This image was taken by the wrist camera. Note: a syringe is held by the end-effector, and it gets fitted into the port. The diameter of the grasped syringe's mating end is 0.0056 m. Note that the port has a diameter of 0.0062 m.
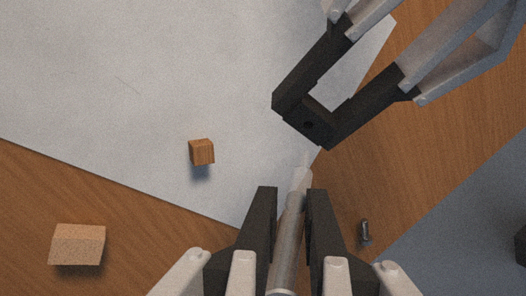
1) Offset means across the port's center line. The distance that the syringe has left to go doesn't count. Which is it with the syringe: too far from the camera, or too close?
Too far from the camera, 7.8 mm.

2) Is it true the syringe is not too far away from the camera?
No

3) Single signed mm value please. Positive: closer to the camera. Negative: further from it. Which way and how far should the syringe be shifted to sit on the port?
7.8

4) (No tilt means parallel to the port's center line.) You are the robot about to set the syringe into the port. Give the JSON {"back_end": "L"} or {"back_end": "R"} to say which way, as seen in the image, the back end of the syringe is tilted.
{"back_end": "L"}

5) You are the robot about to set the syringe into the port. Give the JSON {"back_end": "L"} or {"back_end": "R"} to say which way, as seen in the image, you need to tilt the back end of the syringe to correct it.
{"back_end": "R"}

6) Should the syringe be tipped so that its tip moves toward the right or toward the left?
Its tip should move toward the left.

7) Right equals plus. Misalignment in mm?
-1.6 mm

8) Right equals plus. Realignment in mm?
1.6 mm

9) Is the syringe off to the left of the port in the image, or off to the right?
It's off to the left.
